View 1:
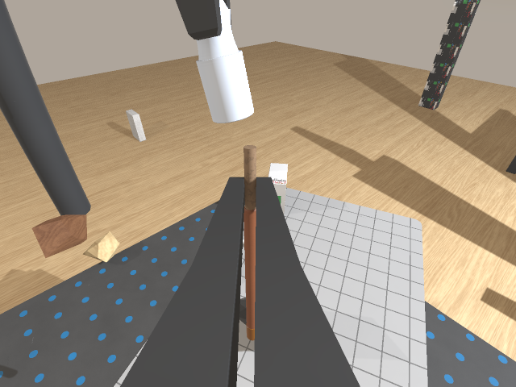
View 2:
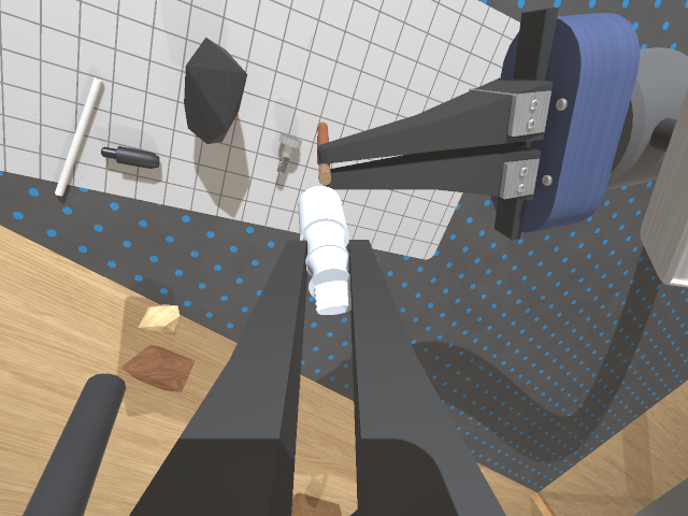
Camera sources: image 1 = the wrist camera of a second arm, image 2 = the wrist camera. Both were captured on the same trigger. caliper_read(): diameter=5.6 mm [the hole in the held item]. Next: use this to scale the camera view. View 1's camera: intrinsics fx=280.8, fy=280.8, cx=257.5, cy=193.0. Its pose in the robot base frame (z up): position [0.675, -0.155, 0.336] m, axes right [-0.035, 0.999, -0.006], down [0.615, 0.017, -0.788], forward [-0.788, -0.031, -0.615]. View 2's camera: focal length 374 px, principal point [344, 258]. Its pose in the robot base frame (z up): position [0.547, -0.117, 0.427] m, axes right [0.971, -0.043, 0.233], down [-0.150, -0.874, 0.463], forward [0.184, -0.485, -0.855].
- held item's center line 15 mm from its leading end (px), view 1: [223, 76]
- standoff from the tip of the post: 11.8 mm
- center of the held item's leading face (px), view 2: [319, 205]
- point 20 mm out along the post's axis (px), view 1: [249, 95]
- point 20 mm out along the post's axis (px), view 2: [325, 195]
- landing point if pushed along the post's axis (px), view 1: [234, 144]
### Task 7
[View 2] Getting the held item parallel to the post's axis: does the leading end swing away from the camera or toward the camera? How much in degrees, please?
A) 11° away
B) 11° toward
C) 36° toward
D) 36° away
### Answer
A
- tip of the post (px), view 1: [249, 147]
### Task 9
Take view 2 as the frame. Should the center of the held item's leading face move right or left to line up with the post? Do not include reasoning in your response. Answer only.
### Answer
right
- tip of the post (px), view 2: [324, 179]
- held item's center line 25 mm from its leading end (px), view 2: [325, 244]
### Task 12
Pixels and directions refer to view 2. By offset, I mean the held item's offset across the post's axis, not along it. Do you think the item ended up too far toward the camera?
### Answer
No
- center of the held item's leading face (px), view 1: [233, 116]
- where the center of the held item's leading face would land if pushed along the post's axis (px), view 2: [319, 194]
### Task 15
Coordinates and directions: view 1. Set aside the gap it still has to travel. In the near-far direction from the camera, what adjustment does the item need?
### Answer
Move it nearer the camera.
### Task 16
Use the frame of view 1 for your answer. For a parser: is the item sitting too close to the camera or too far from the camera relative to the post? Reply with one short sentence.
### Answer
It is too far from the camera.
